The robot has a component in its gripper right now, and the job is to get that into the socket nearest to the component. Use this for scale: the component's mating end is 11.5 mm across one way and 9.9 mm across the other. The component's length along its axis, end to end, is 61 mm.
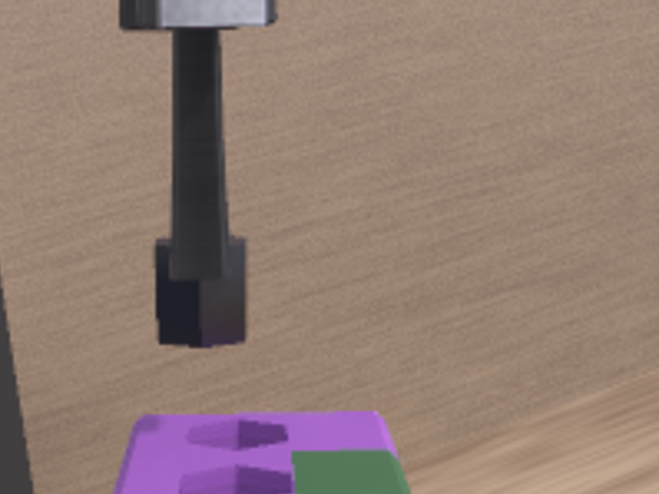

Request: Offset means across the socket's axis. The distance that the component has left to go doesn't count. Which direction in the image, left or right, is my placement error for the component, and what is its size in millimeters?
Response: Left, 3.8 mm
